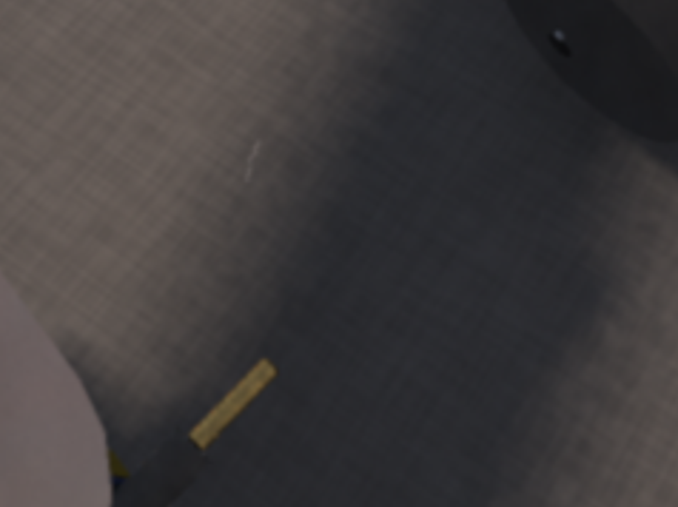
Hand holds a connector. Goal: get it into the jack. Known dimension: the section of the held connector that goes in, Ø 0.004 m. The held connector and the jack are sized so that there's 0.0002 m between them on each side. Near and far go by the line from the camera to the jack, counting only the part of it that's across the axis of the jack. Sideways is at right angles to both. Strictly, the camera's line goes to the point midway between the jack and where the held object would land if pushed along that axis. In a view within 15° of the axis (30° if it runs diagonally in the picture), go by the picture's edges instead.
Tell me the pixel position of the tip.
(273,363)

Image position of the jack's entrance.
(560,45)

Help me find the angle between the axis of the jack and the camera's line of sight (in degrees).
70

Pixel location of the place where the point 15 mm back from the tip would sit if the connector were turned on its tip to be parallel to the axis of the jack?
(207,429)

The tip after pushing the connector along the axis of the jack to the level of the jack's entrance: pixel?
(577,61)

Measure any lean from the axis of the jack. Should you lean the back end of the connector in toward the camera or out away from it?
away

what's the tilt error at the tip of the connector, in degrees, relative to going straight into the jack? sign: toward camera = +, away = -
-6°
